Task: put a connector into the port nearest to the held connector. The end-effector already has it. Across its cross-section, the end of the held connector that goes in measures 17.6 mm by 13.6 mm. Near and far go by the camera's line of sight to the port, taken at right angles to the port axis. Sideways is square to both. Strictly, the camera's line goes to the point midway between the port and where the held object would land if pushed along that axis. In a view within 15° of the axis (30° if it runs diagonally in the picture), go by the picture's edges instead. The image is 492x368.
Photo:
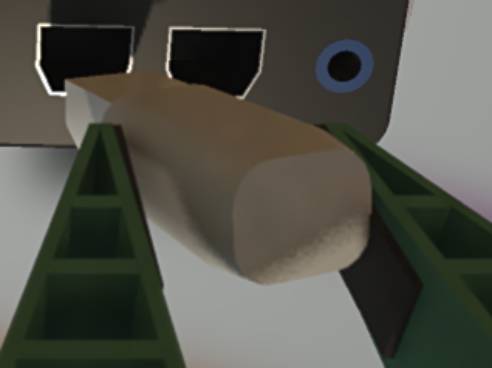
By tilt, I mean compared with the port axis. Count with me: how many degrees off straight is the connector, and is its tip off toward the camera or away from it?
5 degrees, away from the camera.
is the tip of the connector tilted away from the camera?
yes
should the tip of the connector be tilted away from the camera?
no
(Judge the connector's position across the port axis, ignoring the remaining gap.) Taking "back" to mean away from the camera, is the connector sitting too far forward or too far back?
too far back
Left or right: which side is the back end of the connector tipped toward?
Right
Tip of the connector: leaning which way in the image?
Left
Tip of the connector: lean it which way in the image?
Right
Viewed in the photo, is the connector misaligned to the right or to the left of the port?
Right
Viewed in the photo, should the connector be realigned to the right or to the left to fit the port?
Left
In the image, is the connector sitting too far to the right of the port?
Yes
